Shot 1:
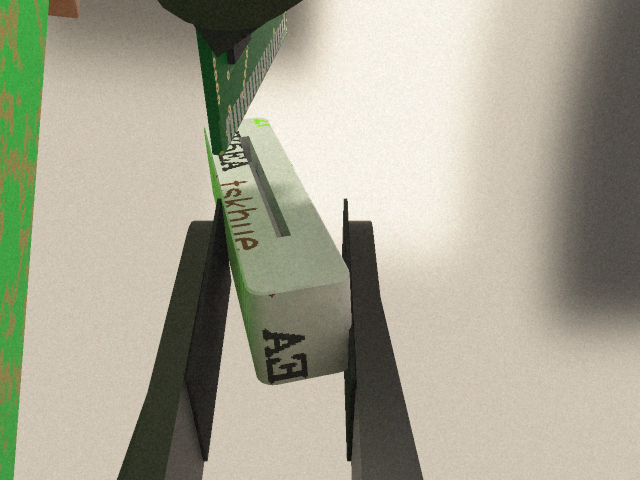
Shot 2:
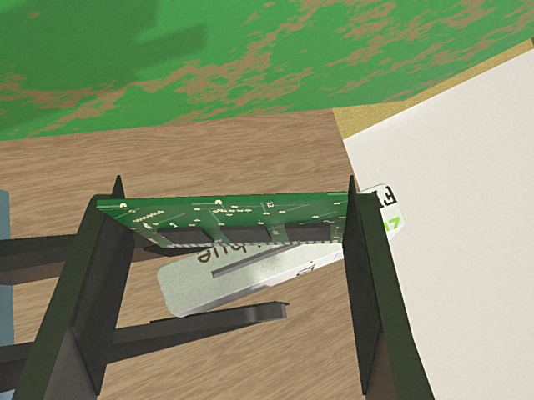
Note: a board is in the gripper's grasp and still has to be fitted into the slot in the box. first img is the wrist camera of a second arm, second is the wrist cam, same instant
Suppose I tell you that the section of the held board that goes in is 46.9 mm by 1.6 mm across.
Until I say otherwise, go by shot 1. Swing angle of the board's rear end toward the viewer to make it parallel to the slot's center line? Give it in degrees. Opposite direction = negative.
-7
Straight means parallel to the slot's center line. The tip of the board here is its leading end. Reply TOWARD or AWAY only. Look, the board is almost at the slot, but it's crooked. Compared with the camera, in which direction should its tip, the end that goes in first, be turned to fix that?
TOWARD
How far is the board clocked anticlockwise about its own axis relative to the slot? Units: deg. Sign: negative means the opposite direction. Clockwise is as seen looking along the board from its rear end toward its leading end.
-21
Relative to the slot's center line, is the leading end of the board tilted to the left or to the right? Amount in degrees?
Left, 1 deg
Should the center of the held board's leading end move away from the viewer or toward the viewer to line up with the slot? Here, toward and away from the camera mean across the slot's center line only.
Away
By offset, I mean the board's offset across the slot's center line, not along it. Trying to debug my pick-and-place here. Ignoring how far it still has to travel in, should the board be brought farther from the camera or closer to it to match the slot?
Farther
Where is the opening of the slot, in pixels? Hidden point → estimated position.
(260, 178)
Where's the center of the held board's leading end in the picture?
(256, 84)
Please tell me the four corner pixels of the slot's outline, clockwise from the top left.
(238, 137), (248, 136), (291, 235), (277, 237)
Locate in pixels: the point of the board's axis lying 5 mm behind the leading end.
(253, 53)
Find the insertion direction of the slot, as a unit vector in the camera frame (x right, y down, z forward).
[0.06, 0.88, 0.48]
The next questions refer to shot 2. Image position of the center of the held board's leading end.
(251, 242)
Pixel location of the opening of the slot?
(288, 245)
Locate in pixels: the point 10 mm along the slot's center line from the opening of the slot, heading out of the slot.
(289, 238)
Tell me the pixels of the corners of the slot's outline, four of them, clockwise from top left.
(210, 271), (360, 214), (363, 221), (213, 278)
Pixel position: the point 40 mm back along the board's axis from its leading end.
(223, 205)
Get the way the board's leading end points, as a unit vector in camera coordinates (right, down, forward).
[0.11, 0.25, 0.96]
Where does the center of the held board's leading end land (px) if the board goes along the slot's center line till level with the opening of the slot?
(252, 258)
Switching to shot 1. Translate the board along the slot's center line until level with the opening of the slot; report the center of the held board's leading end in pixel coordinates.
(268, 203)
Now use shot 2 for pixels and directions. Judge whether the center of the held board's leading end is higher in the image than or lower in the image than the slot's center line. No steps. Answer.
Lower
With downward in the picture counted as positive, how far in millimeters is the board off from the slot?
+4 mm
